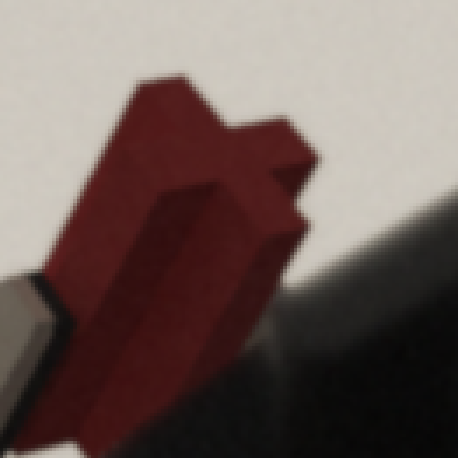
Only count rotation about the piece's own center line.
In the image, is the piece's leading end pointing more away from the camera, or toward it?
Toward
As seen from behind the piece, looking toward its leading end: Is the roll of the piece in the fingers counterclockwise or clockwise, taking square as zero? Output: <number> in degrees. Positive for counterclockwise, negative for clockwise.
-5
